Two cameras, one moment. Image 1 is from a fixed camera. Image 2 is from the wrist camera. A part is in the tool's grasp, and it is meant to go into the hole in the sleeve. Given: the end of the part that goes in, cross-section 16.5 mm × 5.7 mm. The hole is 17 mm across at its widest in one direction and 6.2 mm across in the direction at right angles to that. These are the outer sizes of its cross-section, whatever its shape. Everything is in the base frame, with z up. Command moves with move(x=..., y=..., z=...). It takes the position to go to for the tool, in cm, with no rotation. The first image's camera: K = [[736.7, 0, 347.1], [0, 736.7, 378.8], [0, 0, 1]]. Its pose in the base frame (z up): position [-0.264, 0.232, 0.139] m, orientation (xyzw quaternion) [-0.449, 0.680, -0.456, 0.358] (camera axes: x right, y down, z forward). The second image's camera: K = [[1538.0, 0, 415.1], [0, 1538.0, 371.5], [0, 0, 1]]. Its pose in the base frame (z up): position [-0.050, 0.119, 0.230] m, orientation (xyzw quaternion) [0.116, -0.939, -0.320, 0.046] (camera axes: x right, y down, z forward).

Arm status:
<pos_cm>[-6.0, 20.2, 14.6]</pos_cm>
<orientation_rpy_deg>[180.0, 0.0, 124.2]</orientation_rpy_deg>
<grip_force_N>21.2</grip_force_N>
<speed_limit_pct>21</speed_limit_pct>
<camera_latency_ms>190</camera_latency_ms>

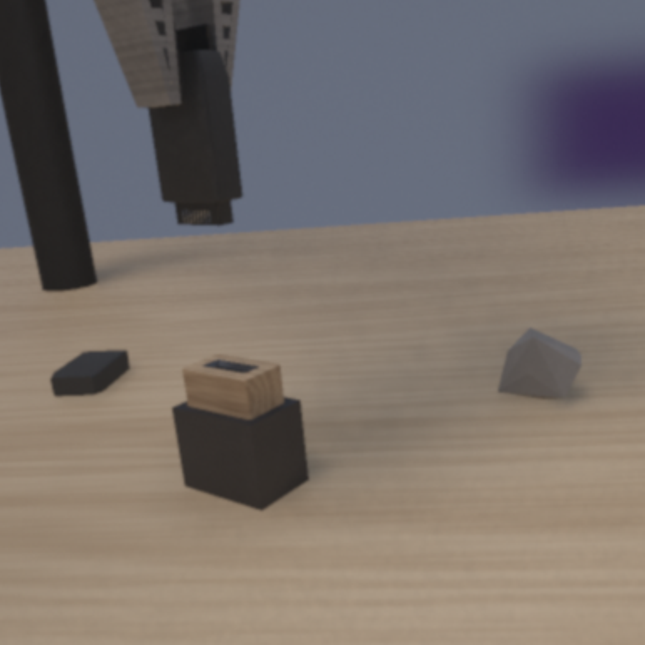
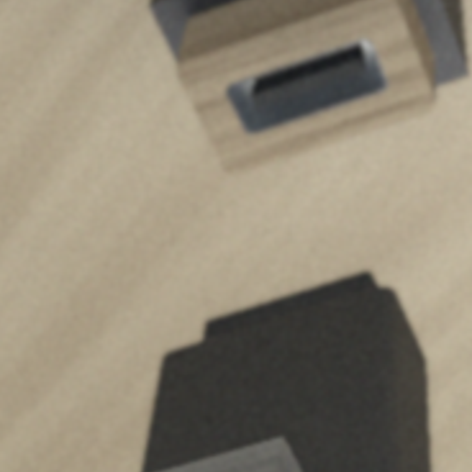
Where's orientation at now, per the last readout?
[180.0, 0.0, 124.2]
